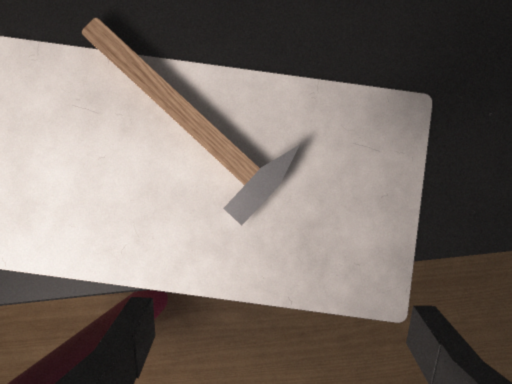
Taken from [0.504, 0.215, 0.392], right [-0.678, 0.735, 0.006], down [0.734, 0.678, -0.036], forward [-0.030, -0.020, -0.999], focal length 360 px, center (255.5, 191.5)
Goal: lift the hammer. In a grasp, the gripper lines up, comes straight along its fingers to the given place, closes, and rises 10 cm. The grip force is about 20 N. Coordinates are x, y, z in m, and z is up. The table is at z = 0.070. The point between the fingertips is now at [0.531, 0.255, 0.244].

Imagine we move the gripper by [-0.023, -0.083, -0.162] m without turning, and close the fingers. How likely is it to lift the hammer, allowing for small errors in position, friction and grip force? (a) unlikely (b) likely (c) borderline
a

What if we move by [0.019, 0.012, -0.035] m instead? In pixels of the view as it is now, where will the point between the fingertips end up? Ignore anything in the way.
[268, 341]

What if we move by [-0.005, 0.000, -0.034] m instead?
[283, 291]

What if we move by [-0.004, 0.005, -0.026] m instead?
[290, 303]

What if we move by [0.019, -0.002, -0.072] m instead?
[248, 303]

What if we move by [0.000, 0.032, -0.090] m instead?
[307, 310]

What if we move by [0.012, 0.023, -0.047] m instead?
[292, 339]

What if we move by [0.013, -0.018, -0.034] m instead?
[234, 293]

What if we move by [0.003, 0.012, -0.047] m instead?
[287, 312]
